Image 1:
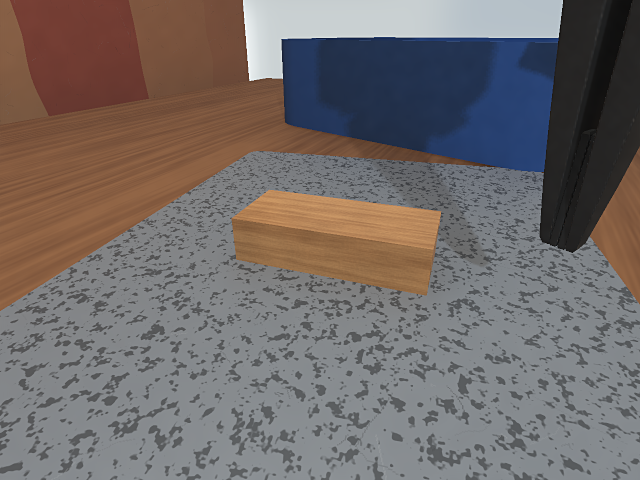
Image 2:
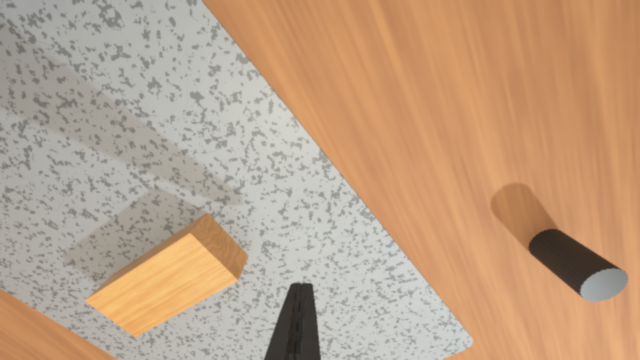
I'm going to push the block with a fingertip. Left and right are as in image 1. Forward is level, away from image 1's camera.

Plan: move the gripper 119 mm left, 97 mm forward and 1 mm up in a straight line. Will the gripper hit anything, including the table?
No
